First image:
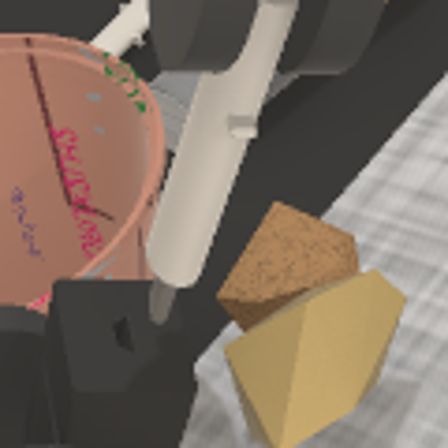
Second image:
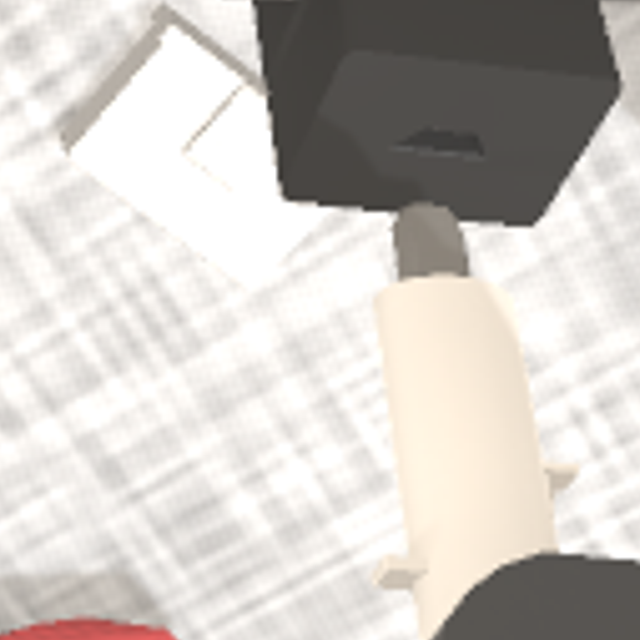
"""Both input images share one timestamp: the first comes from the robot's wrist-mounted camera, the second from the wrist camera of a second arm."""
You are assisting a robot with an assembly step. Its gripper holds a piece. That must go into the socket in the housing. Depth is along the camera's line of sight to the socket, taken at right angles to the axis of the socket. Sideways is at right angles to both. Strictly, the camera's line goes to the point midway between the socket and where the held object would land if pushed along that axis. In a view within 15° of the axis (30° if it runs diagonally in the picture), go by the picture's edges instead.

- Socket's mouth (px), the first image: (123, 333)
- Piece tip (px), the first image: (153, 314)
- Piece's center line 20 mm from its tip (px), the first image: (210, 148)
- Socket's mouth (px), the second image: (445, 143)
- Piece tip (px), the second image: (428, 208)
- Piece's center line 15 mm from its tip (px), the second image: (461, 415)
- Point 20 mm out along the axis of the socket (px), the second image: (499, 406)
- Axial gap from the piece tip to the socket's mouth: 3.3 mm
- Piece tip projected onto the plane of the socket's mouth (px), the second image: (420, 169)
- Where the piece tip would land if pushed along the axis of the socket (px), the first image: (147, 338)
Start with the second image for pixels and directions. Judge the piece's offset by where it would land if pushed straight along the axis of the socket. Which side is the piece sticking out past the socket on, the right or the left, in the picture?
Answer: left
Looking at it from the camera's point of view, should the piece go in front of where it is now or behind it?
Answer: front
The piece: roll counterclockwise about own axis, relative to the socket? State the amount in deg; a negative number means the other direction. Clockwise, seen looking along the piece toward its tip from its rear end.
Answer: -1
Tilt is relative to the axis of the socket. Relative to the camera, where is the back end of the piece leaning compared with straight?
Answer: Away from the camera
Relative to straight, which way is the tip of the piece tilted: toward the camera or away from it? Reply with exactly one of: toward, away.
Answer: toward
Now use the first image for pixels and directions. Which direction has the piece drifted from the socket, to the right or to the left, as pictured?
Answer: It has drifted to the right.
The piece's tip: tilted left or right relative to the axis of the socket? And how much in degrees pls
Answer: Left, 3°
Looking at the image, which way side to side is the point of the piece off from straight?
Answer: Left
